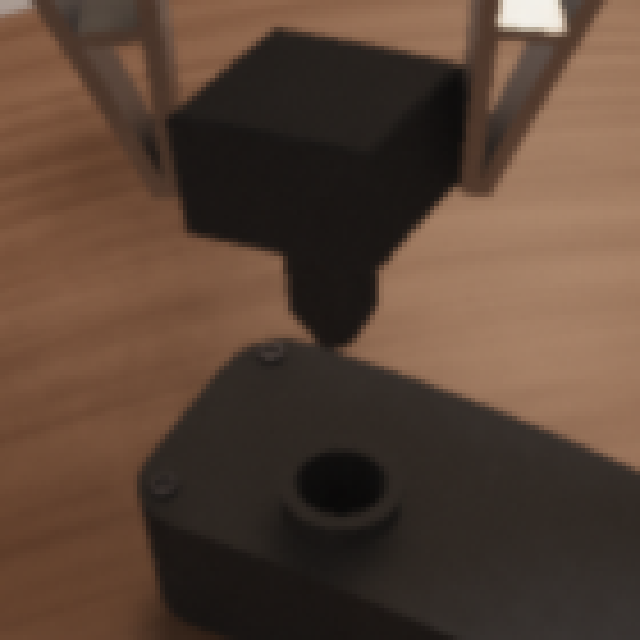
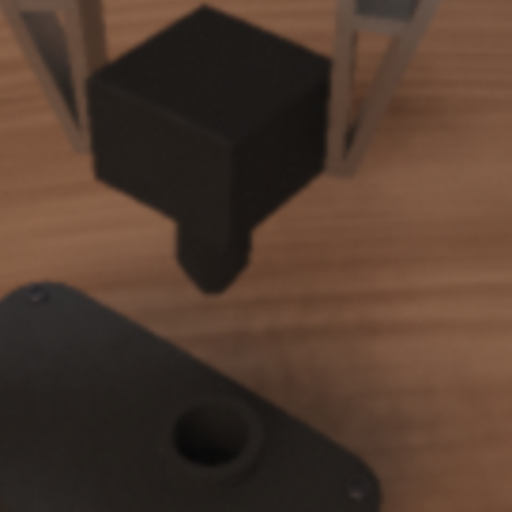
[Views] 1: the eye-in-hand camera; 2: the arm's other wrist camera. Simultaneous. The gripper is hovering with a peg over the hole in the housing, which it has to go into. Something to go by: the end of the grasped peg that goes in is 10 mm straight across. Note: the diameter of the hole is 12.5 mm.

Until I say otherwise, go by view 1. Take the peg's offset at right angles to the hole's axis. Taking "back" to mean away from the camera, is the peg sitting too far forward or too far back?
too far forward
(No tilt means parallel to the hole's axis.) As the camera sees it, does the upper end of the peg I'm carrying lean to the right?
No
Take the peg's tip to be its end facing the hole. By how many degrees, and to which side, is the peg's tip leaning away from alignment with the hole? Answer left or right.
3 degrees, right
